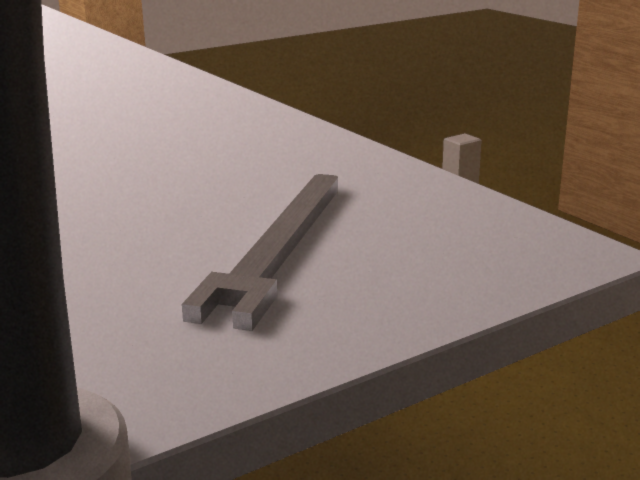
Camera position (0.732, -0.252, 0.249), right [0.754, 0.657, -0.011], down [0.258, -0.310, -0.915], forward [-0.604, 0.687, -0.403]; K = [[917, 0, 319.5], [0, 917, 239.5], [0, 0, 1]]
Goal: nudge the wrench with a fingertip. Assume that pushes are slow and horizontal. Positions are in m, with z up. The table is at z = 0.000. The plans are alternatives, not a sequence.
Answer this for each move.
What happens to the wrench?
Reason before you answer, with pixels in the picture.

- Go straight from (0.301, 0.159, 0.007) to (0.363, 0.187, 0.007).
Center of mass: (276, 244)
Path: (244, 215) to (337, 225)
Looking along the push, its line passes 0.038 m left of the center of mass.
Pushing on the left turns it clockwise.
Answer: It slides, and turns clockwise by about 20° (seen from above).

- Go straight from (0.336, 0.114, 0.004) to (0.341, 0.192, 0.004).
Center of mass: (276, 244)
Path: (233, 252) to (319, 219)
Looking along the push, its line passes 0.013 m left of the center of mass.
Pushing on the left turns it clockwise.
Answer: It slides, and turns clockwise by about 10° (seen from above).
